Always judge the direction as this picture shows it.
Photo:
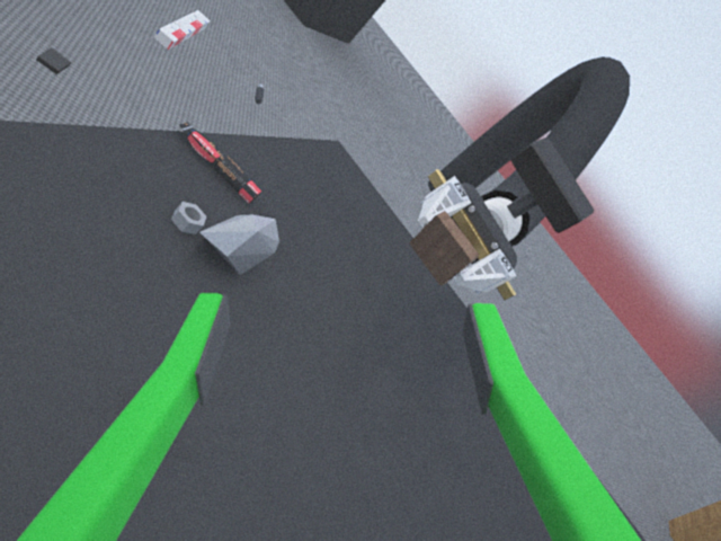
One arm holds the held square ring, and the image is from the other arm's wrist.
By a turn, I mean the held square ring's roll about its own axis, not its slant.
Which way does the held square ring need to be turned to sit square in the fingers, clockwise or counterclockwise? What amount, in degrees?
clockwise, 8 degrees
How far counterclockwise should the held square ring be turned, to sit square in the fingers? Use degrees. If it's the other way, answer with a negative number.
-8
